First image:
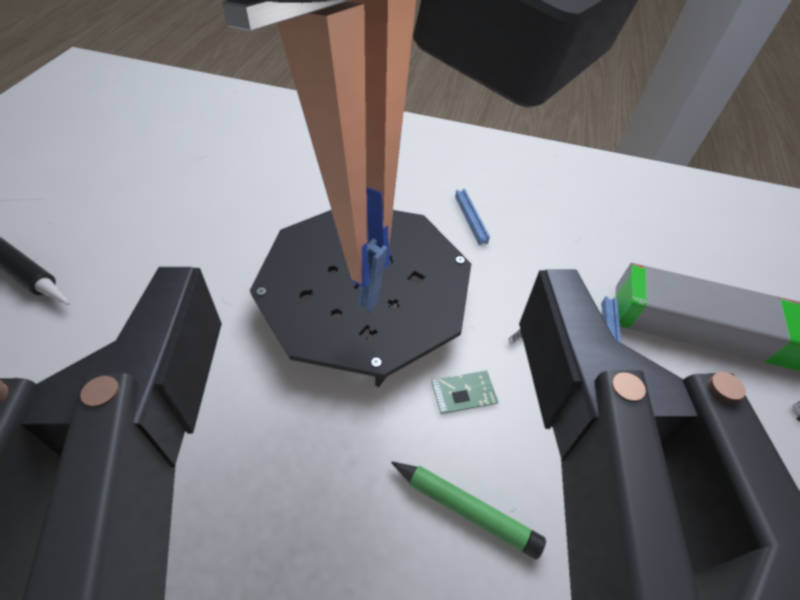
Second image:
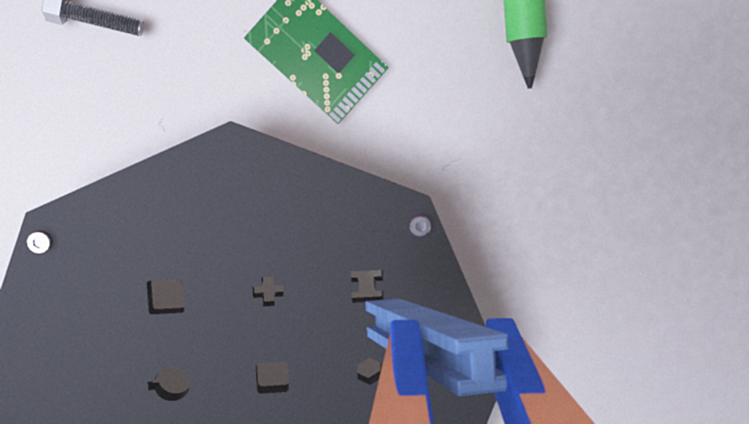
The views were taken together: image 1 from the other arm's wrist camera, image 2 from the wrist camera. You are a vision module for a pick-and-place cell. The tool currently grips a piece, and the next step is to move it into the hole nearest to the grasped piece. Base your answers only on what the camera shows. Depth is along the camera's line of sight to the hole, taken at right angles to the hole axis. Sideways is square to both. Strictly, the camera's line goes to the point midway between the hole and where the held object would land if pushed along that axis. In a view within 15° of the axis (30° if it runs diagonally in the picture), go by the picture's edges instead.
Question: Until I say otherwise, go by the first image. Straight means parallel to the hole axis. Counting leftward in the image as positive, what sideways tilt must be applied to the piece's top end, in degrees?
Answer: 4°

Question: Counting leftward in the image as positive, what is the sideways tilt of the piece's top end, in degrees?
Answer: -4°

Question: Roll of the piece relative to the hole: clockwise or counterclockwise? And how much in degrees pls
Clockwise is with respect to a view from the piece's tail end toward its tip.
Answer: 0°

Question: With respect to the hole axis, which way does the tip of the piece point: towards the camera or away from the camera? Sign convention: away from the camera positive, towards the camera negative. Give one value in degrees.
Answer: +12

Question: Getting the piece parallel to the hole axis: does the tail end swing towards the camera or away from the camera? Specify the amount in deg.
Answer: away, 12°

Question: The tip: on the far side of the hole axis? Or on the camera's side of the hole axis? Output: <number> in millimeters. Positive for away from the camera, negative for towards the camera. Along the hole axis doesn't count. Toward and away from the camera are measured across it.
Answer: -1
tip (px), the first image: x=367, y=304
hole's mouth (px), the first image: x=368, y=332
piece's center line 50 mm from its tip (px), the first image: x=373, y=260
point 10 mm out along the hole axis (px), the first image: x=368, y=323
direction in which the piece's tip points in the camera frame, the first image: [-0.12, 0.42, 0.90]
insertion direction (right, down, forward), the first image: [-0.05, 0.60, 0.80]
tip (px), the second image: x=382, y=317
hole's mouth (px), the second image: x=367, y=286
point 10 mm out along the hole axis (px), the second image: x=371, y=295
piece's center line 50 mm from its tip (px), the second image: x=458, y=353
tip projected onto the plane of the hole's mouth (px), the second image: x=370, y=285
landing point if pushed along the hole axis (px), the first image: x=368, y=333

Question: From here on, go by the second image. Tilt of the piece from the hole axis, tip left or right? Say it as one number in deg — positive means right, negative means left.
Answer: -10
